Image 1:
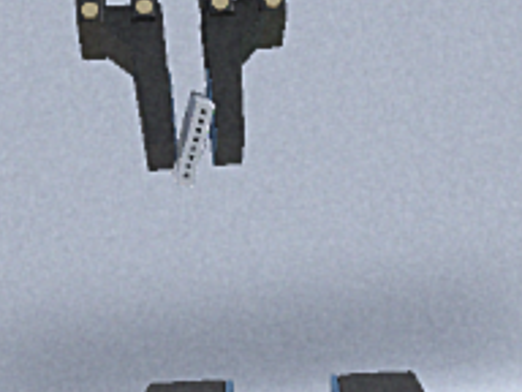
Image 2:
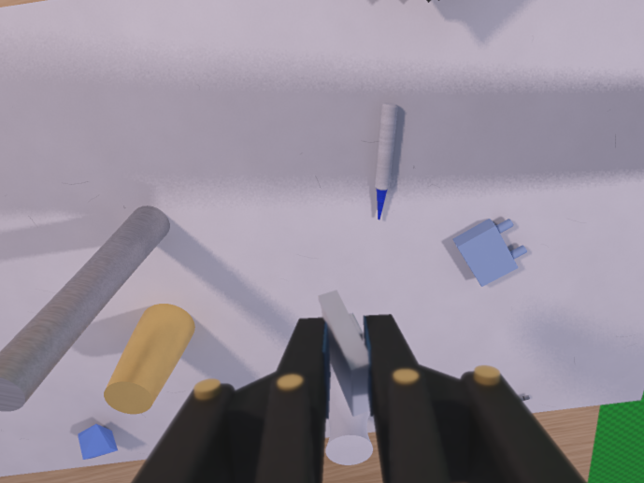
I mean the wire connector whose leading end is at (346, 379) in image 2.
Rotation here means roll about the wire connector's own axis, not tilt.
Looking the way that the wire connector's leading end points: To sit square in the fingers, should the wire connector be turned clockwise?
Yes
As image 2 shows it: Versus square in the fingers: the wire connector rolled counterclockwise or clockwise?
Counterclockwise
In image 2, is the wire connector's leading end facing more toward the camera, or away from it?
Away
